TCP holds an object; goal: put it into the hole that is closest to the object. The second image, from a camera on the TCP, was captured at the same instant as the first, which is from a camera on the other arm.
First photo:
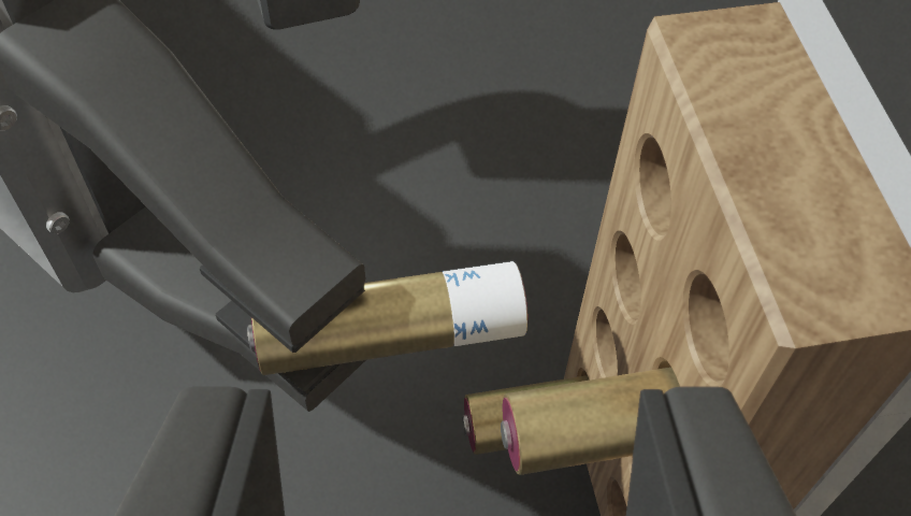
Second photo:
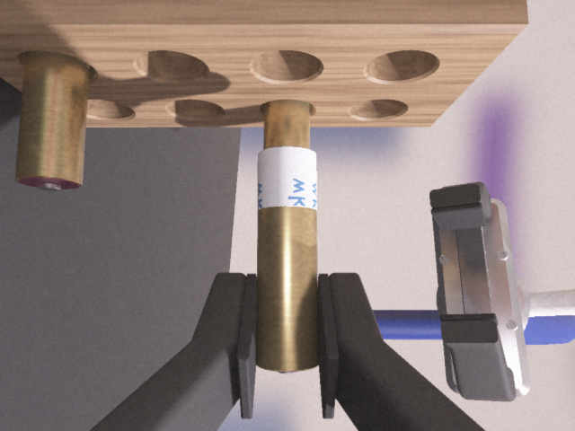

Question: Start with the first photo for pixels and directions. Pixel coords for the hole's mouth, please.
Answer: (625, 277)
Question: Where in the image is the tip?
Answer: (519, 298)
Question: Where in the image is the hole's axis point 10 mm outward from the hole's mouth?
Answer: (575, 284)
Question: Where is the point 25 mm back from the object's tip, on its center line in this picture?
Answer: (390, 317)
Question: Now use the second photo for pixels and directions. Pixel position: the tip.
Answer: (286, 153)
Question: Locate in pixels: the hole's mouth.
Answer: (286, 68)
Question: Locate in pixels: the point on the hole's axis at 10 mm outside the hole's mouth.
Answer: (286, 107)
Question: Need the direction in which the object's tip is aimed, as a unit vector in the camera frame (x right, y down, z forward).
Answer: [0.00, -0.99, 0.13]
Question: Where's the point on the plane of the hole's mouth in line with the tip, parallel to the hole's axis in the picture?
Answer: (286, 71)
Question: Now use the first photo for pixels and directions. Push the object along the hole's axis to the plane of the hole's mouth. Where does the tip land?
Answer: (627, 282)
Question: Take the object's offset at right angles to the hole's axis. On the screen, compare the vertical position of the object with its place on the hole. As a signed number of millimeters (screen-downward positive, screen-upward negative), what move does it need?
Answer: -1.0 mm
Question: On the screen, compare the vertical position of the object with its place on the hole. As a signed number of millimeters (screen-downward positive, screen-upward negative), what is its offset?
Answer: +1.0 mm
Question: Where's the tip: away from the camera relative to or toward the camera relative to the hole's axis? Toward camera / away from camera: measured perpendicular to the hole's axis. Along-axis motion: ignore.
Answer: Toward
